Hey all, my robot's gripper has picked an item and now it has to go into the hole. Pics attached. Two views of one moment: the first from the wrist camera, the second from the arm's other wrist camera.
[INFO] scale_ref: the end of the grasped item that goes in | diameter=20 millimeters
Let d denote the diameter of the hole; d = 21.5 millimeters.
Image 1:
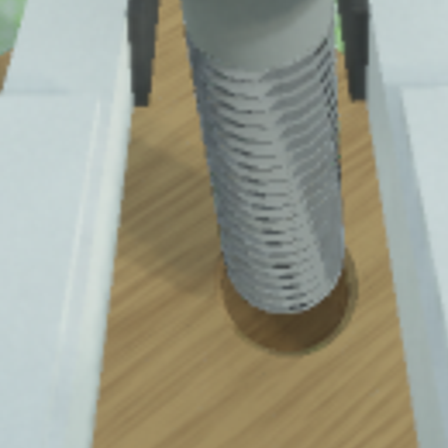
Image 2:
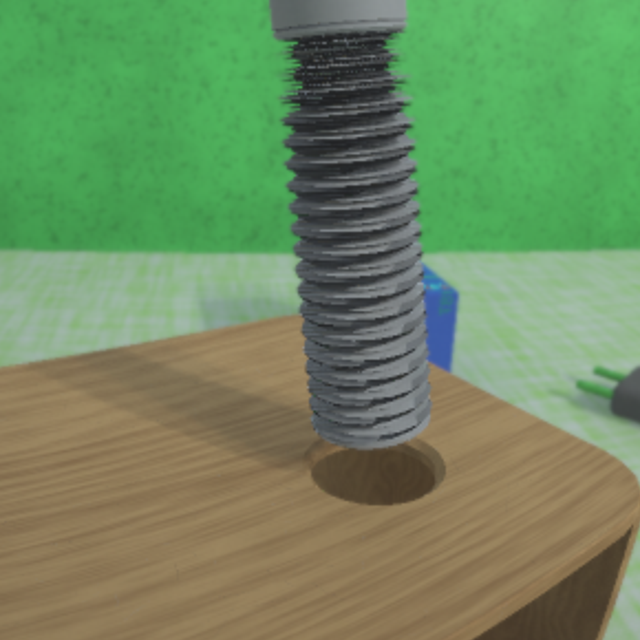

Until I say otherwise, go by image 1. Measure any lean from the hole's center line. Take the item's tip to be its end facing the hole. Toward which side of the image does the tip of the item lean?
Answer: Right
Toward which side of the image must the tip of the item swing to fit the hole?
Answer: Left
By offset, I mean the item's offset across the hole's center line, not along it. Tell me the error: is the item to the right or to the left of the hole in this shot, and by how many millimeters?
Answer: To the left, 0.9 millimeters
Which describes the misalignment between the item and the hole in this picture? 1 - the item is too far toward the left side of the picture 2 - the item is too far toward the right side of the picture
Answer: 1
